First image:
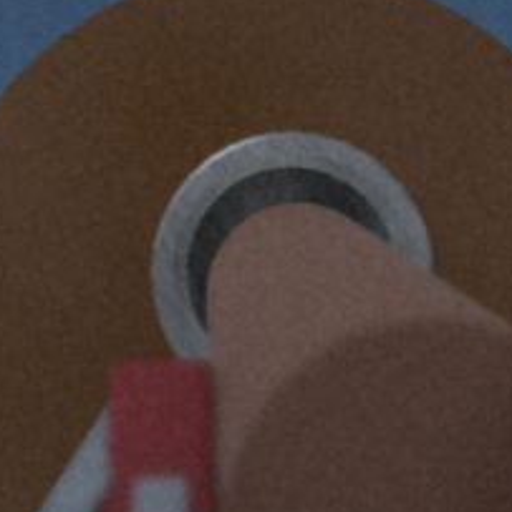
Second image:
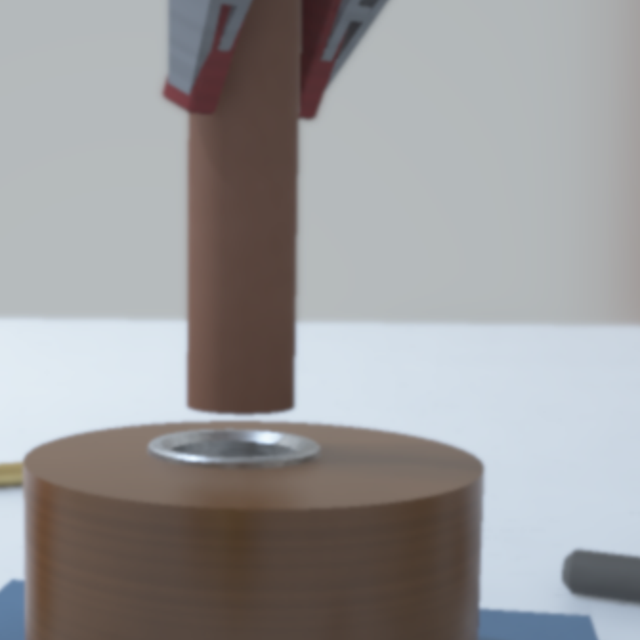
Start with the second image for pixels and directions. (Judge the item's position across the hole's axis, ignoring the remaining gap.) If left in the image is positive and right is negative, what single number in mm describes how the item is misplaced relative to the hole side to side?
-1.0 mm
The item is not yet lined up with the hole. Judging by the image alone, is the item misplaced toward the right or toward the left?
Toward the right
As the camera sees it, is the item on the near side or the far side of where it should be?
the near side
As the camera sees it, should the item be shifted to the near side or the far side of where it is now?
the far side
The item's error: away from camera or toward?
Toward the camera.
